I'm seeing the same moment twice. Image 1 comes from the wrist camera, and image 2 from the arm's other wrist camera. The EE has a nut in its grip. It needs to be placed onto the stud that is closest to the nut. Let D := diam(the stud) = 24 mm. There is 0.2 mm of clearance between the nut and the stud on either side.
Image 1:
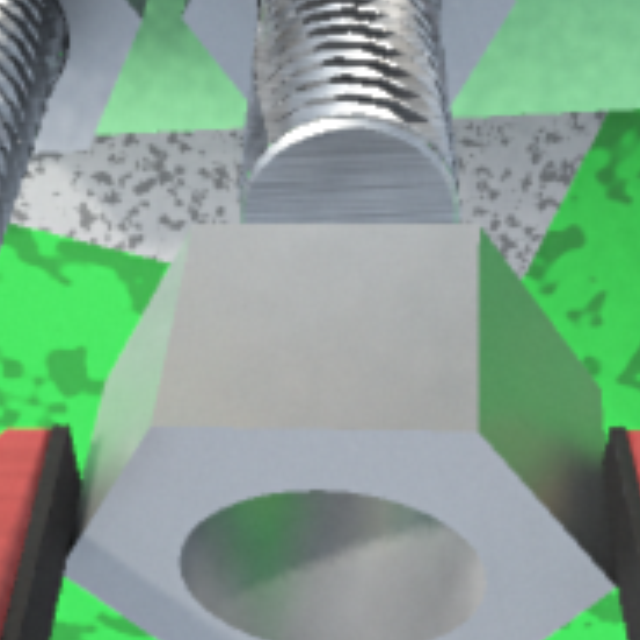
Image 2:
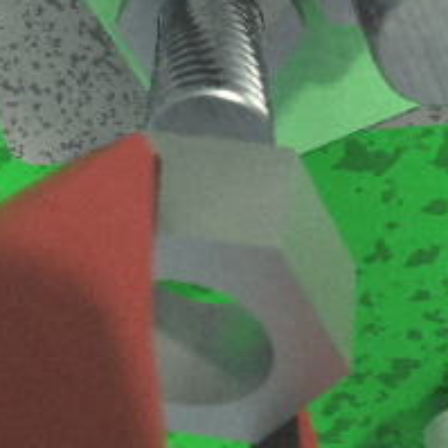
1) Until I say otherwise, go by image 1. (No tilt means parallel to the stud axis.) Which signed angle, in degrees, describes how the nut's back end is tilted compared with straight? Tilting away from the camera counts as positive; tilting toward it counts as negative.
+8°
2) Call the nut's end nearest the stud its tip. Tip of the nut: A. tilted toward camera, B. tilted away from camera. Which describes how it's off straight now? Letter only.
A
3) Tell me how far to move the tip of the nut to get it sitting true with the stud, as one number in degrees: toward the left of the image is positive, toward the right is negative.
4°
